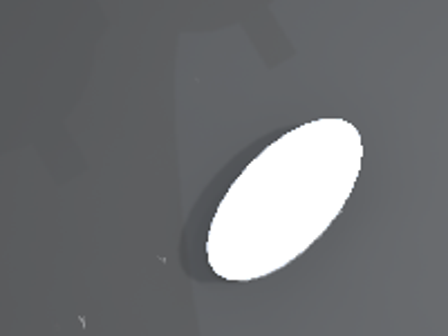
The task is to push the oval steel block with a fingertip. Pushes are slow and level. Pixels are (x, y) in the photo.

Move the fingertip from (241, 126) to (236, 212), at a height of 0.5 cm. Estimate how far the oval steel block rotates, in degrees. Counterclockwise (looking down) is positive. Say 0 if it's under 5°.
23

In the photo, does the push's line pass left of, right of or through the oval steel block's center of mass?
Left of it

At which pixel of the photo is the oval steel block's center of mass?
(285, 201)

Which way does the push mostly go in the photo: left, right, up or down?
down
